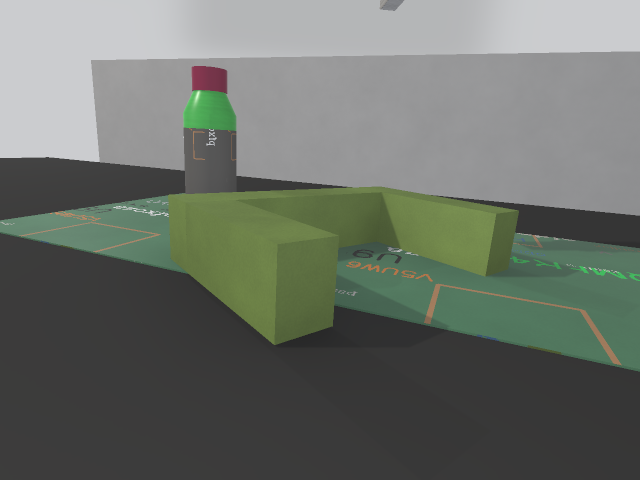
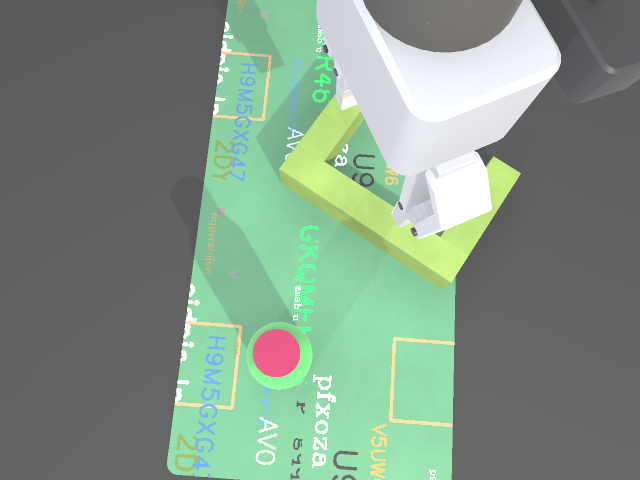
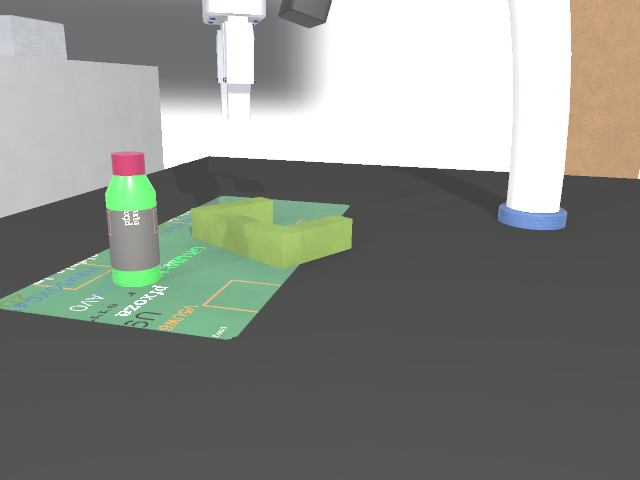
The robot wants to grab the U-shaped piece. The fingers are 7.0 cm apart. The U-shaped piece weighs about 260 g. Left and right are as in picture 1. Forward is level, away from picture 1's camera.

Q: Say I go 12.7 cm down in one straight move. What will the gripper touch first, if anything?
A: The U-shaped piece
